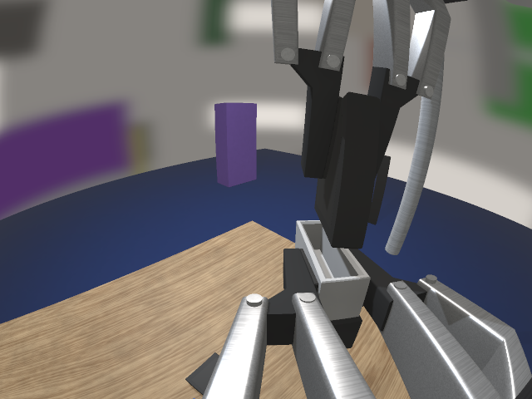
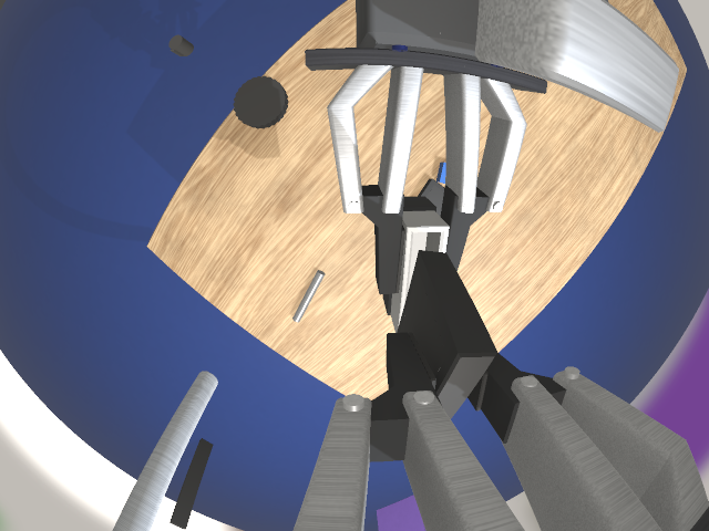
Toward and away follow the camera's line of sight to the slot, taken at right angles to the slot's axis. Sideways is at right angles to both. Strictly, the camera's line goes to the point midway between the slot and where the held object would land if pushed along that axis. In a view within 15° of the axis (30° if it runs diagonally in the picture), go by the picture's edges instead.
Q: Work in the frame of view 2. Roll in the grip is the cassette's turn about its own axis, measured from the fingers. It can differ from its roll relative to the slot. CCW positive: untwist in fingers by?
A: +7°

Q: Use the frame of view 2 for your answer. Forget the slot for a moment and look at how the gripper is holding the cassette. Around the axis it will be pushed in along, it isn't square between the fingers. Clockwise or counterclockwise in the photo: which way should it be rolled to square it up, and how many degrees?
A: counterclockwise, 7 degrees

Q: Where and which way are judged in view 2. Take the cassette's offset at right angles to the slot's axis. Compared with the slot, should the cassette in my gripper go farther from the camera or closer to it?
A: It should go closer to the camera.

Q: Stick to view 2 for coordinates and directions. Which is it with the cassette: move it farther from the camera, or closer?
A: Move it closer to the camera, 1.0 mm.

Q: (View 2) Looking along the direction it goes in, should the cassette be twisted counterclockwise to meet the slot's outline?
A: Yes.

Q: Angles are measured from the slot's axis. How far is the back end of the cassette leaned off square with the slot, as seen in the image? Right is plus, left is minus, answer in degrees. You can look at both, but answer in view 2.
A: -4°

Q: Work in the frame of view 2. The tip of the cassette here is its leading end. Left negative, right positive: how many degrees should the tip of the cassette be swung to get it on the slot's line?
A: -4°

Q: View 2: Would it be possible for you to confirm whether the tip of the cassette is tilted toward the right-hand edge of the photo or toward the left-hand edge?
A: It is tilted toward the right-hand edge.

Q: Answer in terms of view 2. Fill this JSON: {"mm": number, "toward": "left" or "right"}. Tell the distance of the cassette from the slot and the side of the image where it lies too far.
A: {"mm": 4.8, "toward": "left"}
